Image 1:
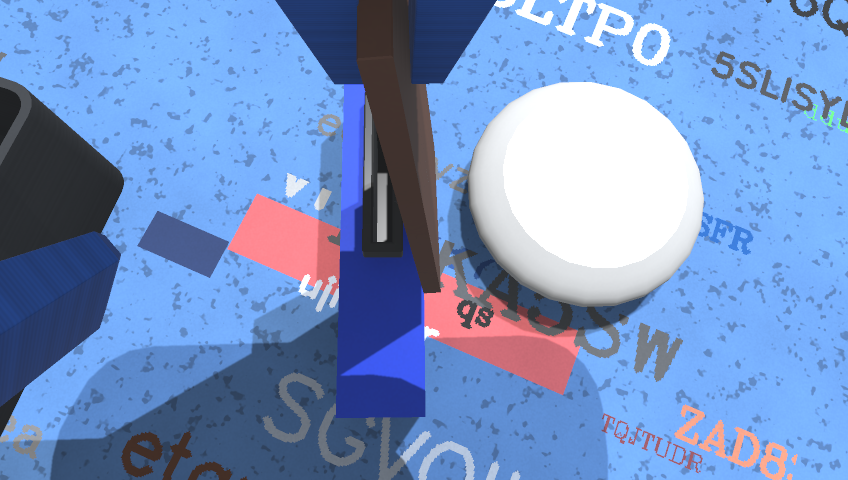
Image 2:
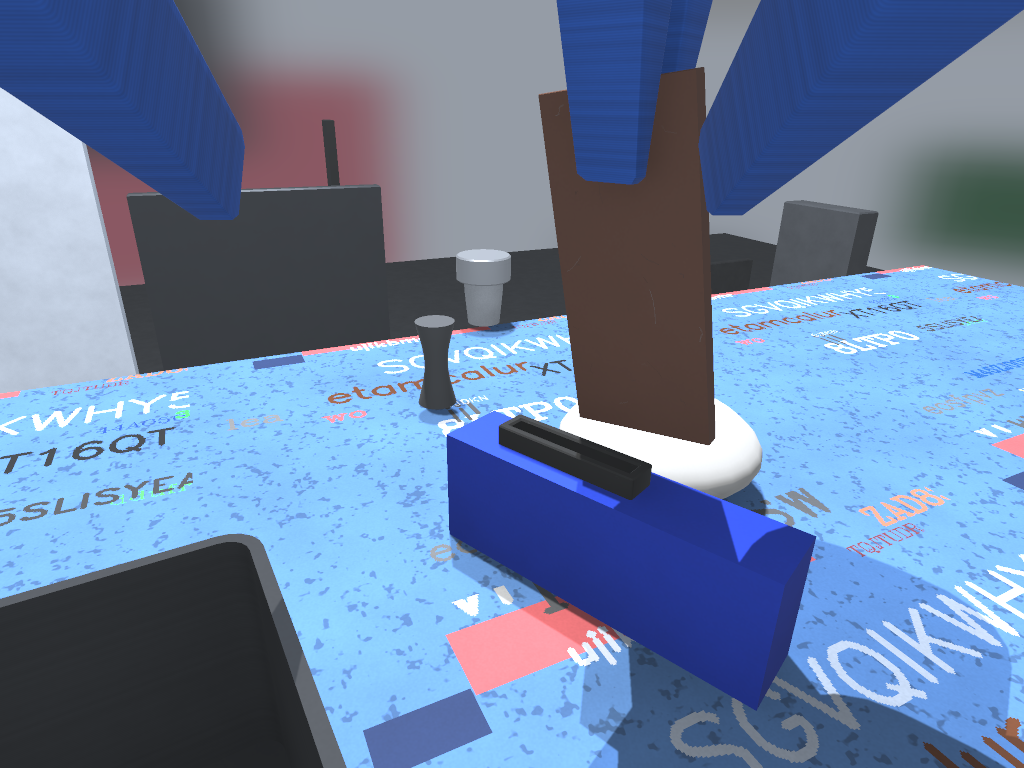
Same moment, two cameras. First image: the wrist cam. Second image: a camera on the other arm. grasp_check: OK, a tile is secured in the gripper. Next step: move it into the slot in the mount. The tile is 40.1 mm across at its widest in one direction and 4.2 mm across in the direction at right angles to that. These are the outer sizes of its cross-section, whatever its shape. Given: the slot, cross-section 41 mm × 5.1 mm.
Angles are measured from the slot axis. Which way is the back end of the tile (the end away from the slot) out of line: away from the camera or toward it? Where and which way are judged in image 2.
Toward it

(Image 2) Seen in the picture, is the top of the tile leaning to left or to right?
left

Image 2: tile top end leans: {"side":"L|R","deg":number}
{"side":"L","deg":9}

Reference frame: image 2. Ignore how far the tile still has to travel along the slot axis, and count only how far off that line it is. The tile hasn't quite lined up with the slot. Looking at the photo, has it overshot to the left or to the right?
It has overshot to the right.
